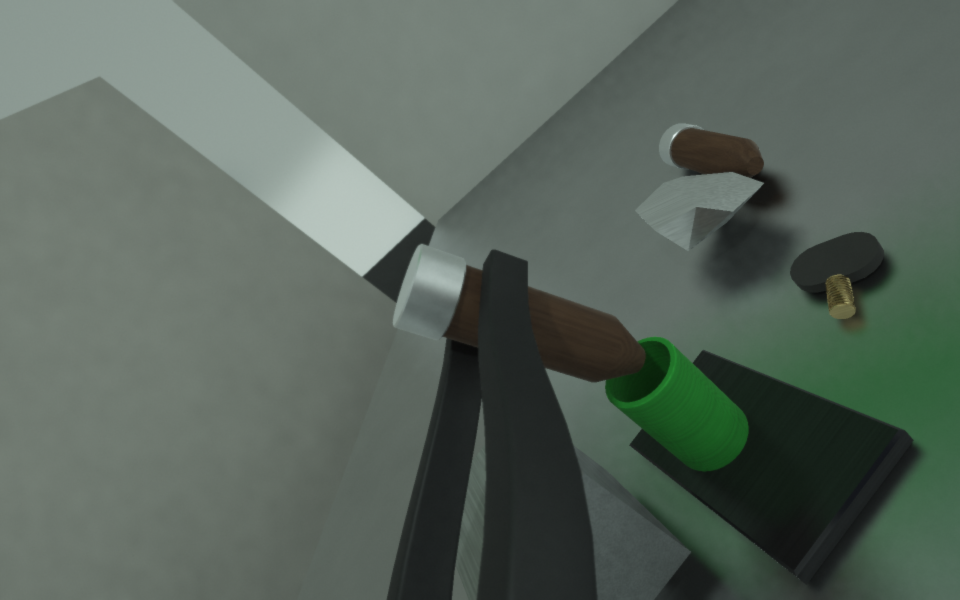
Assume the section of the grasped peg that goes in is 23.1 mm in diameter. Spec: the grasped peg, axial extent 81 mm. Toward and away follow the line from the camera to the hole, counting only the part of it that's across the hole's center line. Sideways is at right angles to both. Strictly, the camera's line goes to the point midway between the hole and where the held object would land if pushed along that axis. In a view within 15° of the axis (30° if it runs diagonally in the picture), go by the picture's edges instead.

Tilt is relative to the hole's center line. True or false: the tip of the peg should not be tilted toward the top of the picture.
True
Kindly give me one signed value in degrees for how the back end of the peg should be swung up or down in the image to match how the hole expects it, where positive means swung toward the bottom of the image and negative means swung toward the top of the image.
-21°
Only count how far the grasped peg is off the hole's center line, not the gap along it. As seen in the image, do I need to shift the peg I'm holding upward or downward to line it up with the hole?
downward
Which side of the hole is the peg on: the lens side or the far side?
the far side
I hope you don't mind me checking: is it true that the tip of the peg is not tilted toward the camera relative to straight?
No
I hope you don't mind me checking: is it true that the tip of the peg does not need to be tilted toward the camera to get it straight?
Yes
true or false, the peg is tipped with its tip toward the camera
true
